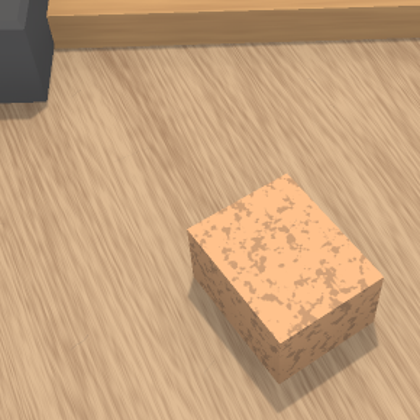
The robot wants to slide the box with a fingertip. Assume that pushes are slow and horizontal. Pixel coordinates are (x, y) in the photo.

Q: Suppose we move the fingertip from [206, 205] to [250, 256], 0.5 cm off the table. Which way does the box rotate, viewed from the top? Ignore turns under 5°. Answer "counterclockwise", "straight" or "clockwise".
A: straight
